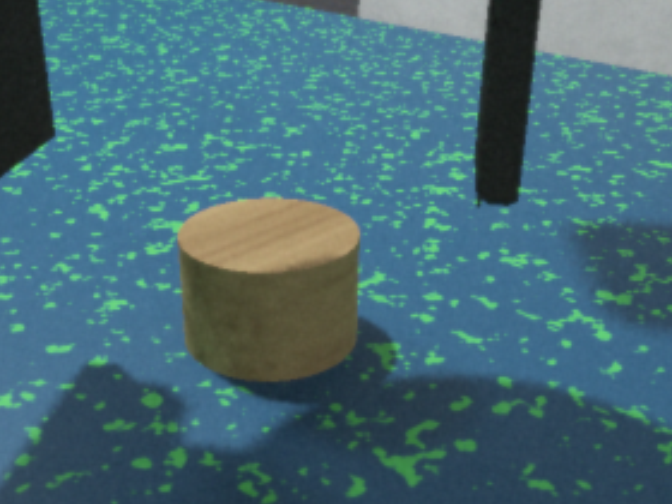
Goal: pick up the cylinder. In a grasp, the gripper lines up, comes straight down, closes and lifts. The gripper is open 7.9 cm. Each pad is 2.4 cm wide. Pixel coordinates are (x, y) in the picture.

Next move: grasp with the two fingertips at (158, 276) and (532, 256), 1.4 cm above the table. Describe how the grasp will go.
It's held firmly, and lifts cleanly.
